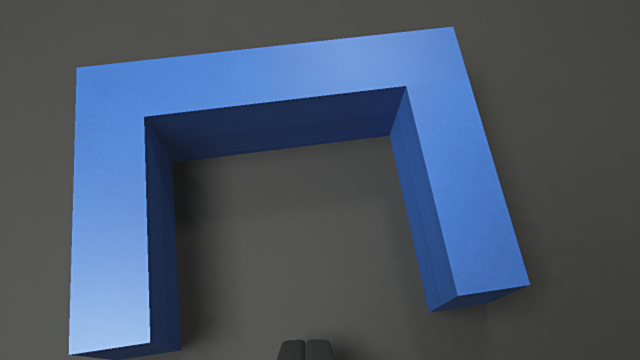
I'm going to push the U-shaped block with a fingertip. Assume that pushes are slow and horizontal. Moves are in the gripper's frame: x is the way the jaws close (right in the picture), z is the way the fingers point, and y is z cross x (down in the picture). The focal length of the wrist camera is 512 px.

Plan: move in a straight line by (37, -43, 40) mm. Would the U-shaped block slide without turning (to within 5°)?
No

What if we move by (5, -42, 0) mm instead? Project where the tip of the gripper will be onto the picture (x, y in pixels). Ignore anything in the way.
(331, 182)
